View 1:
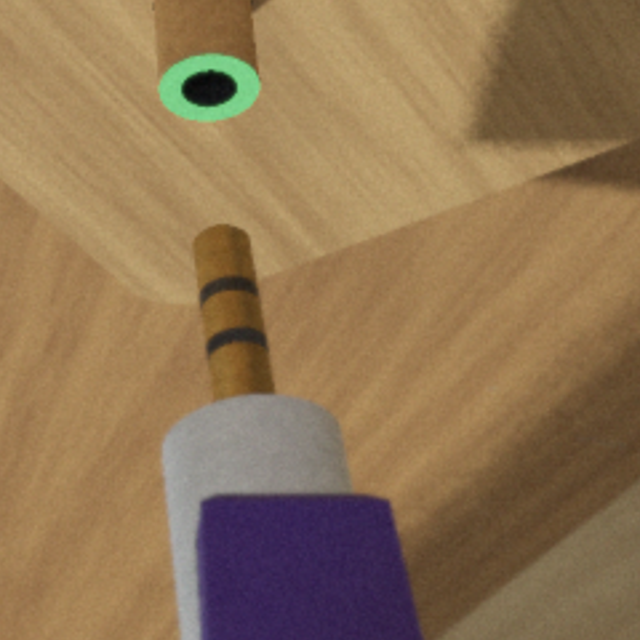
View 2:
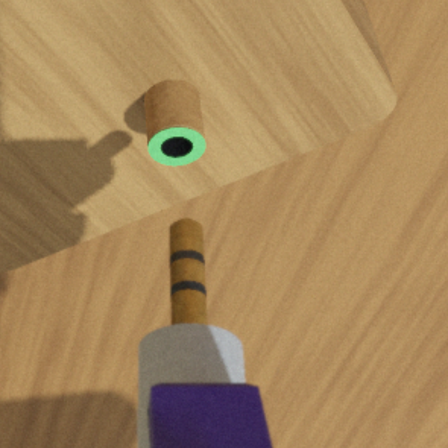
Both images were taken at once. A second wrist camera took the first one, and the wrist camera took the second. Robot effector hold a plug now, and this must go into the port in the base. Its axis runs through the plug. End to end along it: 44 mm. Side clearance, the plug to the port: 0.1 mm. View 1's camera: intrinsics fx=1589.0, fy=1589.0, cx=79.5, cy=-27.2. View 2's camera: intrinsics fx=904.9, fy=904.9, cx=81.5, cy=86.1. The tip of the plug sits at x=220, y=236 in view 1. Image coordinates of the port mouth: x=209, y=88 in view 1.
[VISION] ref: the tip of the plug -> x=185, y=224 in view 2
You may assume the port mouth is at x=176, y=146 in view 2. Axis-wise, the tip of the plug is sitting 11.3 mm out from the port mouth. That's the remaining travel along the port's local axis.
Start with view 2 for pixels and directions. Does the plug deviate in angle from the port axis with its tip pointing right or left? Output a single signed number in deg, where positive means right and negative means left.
3
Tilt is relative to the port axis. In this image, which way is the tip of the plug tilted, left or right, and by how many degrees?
Right, 3 degrees
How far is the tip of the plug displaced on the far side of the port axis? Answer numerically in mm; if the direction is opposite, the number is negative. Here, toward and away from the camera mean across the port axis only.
-0.6
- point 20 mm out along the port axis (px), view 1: x=231, y=357
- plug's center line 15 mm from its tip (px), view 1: x=254, y=461
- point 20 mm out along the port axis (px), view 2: x=192, y=300
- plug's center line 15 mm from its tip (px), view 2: x=190, y=359
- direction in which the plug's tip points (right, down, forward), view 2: [0.05, -0.73, 0.68]
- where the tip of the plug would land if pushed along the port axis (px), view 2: x=177, y=143
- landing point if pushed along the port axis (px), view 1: x=208, y=94
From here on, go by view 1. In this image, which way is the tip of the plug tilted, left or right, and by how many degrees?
Left, 3 degrees
